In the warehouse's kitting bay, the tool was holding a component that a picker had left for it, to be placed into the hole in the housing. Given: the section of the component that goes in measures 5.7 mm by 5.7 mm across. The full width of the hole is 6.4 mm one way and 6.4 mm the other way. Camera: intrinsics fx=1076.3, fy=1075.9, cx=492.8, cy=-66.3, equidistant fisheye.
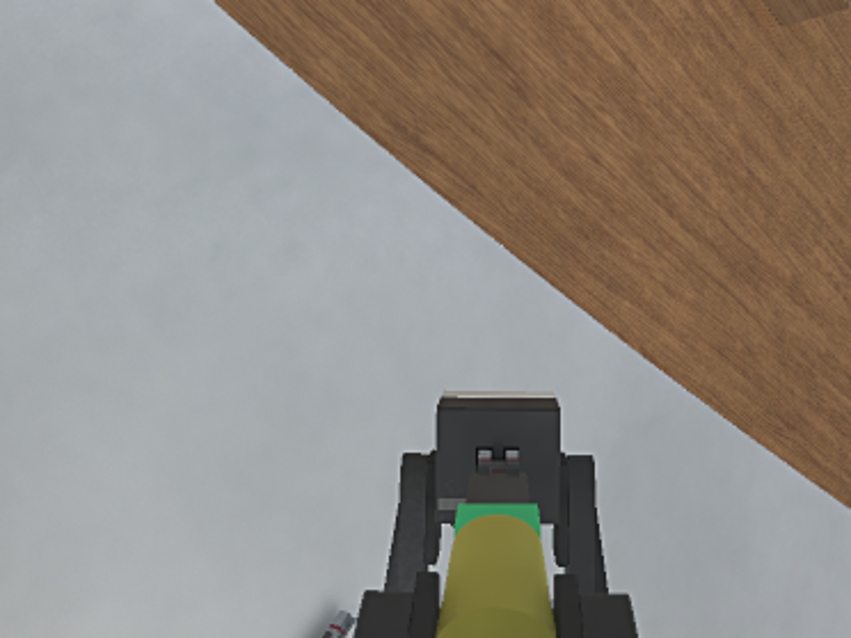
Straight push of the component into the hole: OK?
Yes. It's lined up and straight, so push it straight in.

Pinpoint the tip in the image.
(498, 467)

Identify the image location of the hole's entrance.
(497, 467)

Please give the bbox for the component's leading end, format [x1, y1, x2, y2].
[478, 449, 517, 486]

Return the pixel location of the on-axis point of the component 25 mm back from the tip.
(497, 503)

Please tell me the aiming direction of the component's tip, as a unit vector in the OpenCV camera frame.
[0.01, 0.30, 0.95]

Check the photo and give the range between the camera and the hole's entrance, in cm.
16.6 cm

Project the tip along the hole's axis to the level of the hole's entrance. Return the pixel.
(498, 467)

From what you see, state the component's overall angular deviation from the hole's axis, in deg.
0.1
